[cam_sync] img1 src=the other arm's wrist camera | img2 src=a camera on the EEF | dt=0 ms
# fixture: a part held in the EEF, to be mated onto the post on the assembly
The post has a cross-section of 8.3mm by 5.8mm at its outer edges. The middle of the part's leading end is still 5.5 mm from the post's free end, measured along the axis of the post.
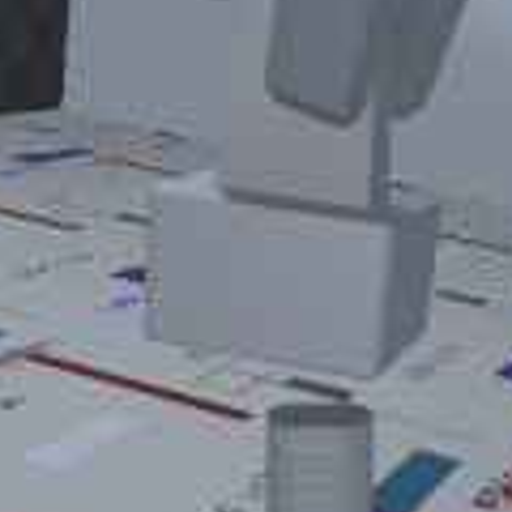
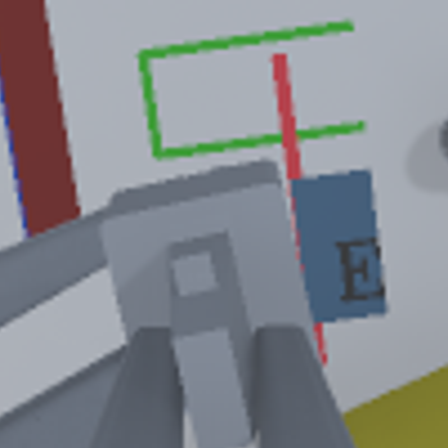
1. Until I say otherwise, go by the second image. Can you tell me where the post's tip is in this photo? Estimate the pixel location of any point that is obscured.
[200, 294]
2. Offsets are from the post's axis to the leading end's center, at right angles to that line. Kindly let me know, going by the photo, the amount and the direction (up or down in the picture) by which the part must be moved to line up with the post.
Down, 4 mm
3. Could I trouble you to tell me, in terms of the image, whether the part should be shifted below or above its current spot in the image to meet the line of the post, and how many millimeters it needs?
Below, 4 mm
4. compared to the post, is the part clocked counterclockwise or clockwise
clockwise
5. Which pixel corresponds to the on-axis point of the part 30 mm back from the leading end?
[213, 379]
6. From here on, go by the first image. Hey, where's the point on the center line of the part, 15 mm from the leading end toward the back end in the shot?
[307, 140]
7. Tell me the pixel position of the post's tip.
[319, 414]
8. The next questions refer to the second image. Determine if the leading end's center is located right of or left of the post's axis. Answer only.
Right
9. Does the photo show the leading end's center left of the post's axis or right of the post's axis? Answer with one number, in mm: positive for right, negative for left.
+1
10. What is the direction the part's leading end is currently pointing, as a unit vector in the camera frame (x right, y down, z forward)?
[0.01, -0.17, 0.99]
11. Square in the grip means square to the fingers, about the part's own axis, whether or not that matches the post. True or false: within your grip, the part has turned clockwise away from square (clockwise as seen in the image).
False
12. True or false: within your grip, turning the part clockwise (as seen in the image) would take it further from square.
False
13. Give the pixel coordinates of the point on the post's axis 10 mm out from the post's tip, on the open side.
[194, 317]
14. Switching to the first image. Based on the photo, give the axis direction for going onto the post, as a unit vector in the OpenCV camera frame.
[0.00, 0.93, 0.36]
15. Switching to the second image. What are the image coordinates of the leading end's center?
[213, 269]
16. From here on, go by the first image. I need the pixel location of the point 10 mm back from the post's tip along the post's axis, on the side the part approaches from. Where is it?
[319, 288]
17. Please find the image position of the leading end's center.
[289, 335]
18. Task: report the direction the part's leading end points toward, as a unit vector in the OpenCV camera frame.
[-0.09, 0.93, 0.36]
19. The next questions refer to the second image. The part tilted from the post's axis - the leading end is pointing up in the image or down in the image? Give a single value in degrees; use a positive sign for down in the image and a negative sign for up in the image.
-4
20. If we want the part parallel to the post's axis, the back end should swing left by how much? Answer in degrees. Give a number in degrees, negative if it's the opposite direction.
+3
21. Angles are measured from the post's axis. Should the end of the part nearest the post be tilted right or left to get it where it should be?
right
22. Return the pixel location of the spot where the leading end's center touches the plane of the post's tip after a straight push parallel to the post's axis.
[215, 258]
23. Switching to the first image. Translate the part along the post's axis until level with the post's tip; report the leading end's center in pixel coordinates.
[290, 402]
